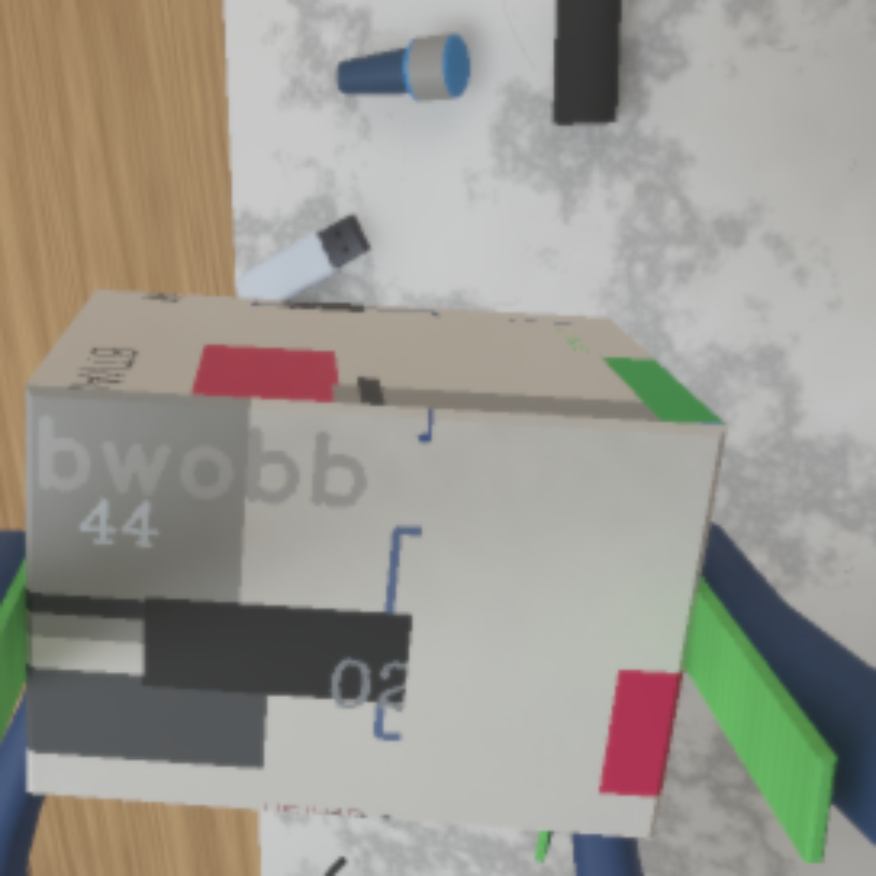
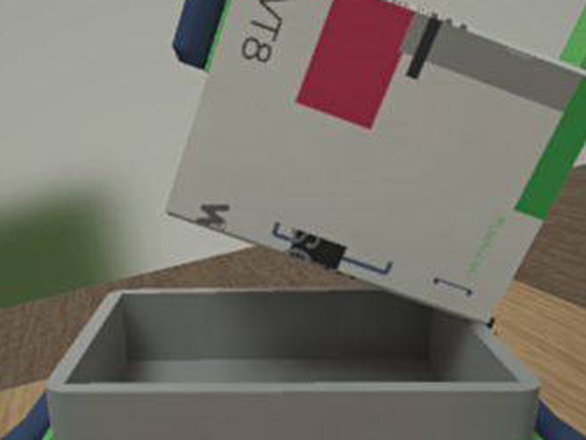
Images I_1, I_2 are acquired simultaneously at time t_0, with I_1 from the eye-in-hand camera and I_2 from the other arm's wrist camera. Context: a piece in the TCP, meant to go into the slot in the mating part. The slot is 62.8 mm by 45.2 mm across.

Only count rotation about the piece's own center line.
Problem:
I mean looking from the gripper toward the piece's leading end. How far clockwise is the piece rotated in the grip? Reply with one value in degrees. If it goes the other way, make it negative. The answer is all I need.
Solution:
5

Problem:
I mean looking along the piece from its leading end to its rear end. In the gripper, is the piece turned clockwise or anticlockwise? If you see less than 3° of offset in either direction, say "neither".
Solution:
anticlockwise

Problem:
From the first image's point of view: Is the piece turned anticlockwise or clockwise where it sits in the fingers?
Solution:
clockwise
